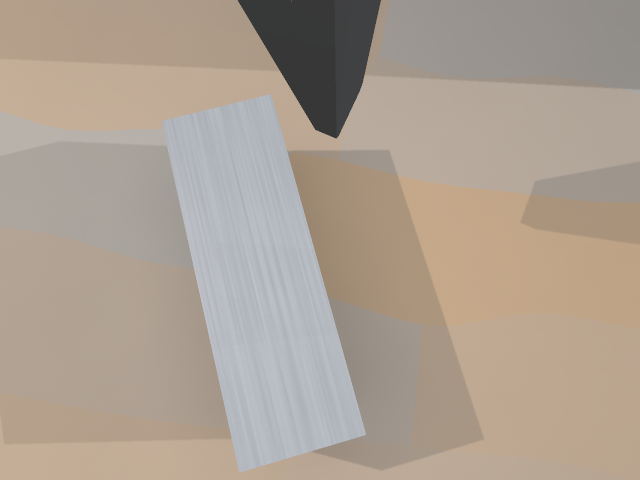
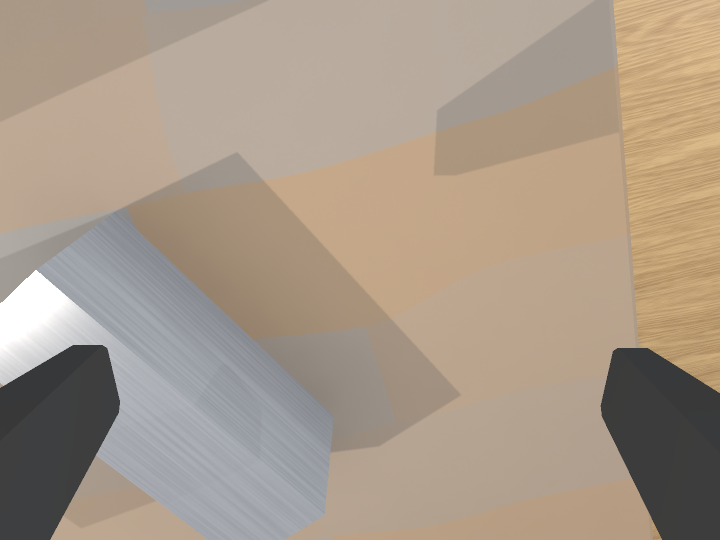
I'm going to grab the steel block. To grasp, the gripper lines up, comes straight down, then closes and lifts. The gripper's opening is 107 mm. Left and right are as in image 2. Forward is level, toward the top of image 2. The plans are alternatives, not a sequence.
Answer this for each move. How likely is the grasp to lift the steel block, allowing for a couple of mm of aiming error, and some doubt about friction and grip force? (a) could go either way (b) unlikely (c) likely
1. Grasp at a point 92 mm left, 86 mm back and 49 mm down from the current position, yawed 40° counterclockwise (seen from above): b
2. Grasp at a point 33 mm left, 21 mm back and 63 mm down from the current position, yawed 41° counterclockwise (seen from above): b
